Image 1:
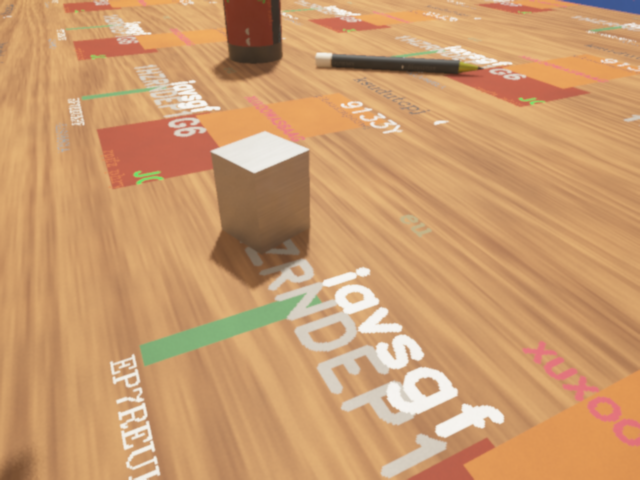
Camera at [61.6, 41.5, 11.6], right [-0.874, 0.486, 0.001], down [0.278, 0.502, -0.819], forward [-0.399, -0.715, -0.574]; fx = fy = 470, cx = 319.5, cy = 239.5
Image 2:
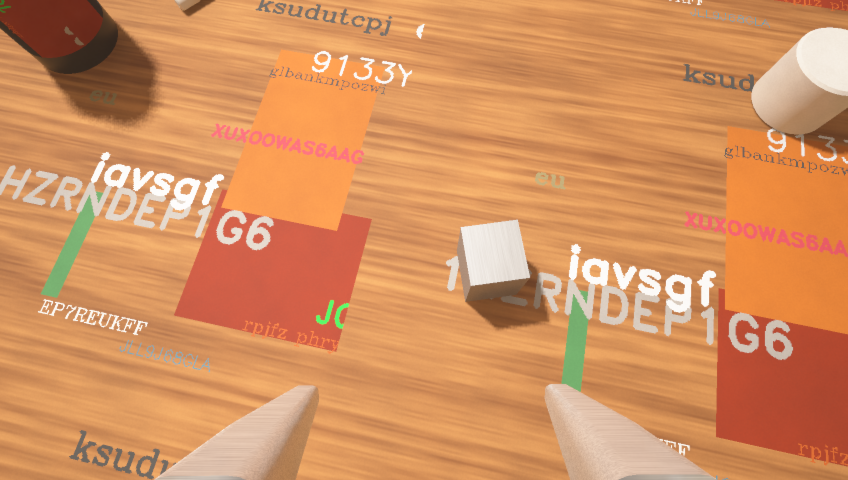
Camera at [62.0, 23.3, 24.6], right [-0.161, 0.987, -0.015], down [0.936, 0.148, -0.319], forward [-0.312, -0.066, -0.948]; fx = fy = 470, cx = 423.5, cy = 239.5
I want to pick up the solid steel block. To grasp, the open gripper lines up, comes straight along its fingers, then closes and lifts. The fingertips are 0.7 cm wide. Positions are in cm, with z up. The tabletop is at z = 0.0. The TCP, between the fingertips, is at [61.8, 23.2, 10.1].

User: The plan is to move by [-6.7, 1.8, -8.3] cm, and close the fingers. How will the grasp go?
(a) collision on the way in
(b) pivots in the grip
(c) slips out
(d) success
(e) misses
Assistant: d
